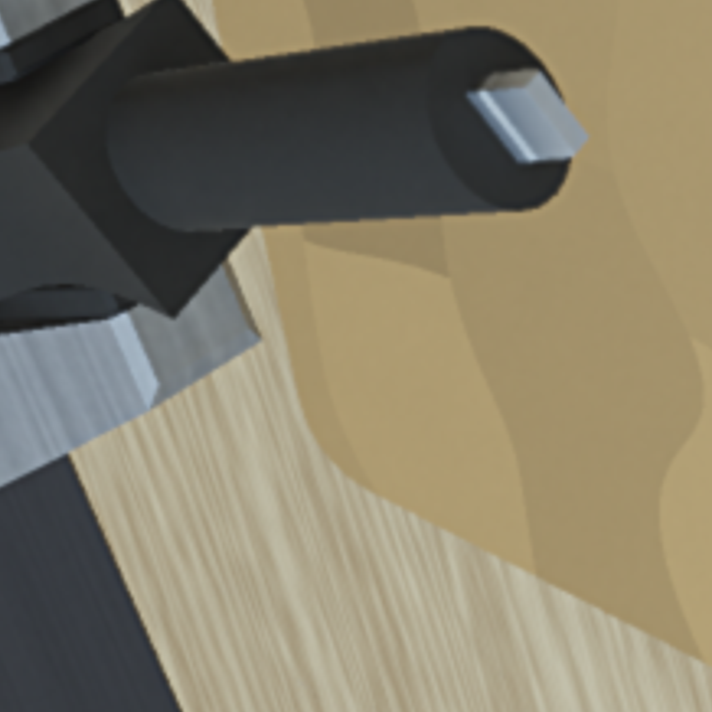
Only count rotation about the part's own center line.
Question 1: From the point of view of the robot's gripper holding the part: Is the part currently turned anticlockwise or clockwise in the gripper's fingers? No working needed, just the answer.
clockwise

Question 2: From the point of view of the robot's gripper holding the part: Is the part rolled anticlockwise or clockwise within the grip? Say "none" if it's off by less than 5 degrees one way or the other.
clockwise
